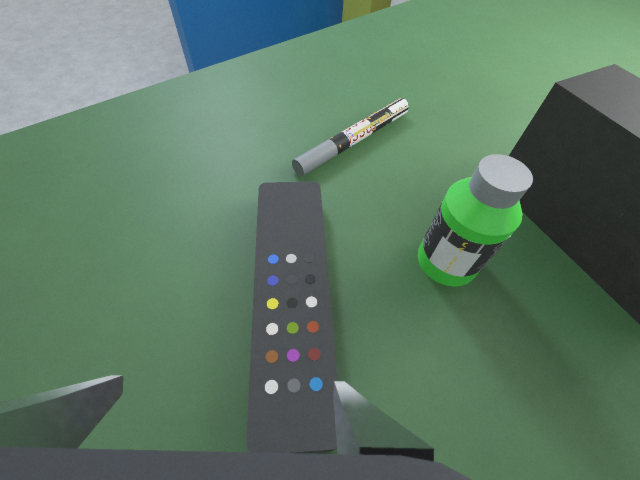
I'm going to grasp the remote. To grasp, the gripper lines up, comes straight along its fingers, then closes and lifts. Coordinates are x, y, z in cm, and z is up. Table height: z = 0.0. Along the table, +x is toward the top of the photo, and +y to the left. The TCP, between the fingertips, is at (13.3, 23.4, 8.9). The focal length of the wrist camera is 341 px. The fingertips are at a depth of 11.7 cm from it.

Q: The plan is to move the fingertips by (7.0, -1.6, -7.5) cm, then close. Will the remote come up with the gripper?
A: Yes.
